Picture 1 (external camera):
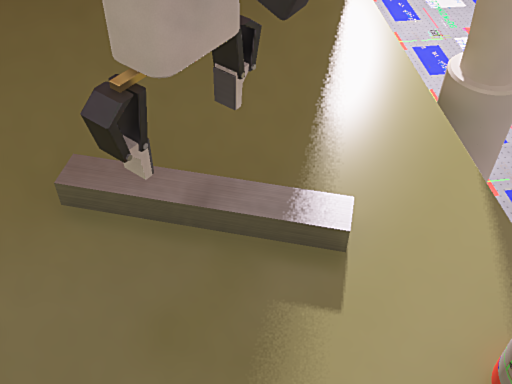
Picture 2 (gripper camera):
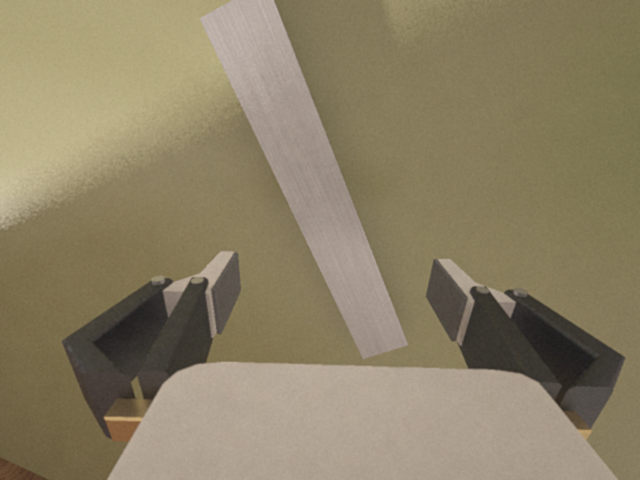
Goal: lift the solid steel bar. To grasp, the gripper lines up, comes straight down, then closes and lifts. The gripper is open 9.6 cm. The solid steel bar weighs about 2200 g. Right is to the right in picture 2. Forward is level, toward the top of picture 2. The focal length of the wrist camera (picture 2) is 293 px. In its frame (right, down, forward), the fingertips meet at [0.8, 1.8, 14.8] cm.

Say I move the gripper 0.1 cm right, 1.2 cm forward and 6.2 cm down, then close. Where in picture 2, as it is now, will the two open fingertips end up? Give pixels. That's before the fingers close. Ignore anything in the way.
[263, 212] and [403, 217]

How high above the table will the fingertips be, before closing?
2.4 cm

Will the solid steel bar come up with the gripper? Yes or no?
No

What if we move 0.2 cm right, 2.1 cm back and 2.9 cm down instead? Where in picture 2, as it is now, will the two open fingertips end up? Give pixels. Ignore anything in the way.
[259, 277] and [412, 282]

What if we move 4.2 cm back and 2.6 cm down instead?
[257, 309] and [405, 314]

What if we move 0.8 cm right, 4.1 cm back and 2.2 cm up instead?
[254, 366] and [448, 372]

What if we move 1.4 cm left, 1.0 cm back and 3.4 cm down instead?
[233, 259] and [386, 264]

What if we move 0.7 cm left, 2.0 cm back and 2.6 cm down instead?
[243, 278] and [399, 284]

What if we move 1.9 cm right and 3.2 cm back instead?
[280, 322] and [454, 327]

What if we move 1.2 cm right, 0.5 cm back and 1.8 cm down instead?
[270, 264] and [438, 270]

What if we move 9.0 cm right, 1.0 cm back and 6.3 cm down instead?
[389, 240] and [522, 245]
